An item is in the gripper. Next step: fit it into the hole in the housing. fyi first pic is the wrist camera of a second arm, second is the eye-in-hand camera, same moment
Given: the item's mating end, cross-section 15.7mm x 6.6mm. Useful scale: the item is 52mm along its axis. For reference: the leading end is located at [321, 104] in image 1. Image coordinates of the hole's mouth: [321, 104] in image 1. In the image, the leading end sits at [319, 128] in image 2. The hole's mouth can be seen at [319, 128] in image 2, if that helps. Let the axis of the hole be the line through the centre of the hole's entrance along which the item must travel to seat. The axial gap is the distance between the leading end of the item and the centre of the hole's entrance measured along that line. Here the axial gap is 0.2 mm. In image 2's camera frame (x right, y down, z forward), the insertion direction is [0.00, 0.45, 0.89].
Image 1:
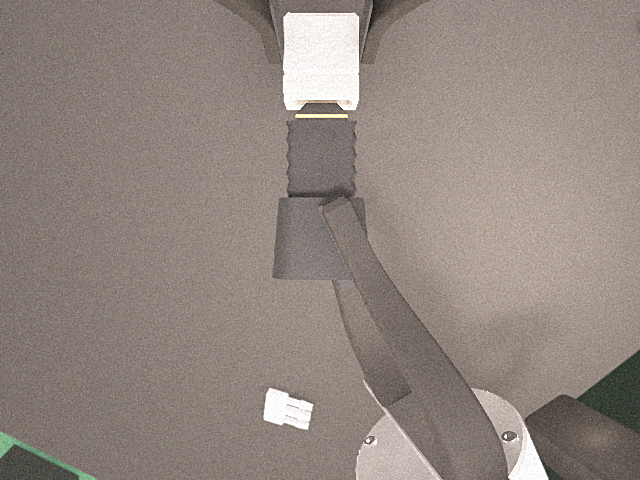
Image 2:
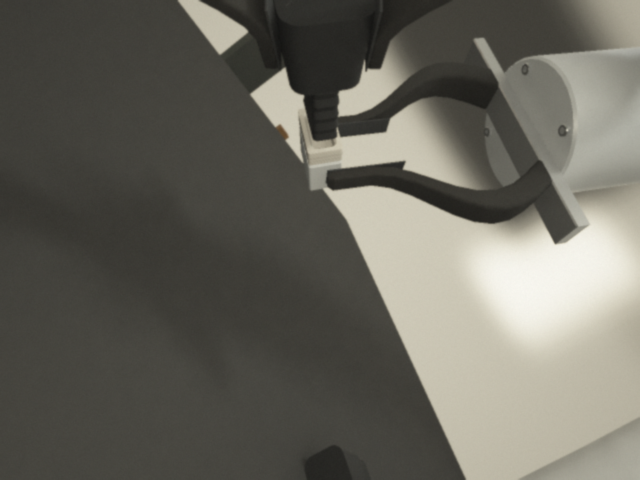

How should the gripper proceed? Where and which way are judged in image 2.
It's lined up and straight, so push it straight in.

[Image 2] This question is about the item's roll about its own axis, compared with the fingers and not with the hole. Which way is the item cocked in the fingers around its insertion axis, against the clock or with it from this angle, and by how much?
Against the clock, 12°

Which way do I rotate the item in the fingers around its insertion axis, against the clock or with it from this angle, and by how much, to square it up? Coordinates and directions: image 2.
With the clock, 12°
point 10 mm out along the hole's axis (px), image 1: [321, 137]
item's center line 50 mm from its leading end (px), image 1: [321, 266]
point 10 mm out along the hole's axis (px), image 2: [319, 108]
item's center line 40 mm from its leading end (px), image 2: [320, 29]
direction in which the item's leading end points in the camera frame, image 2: [0.00, 0.45, 0.89]
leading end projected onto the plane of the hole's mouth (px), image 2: [319, 128]
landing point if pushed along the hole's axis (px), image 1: [321, 104]
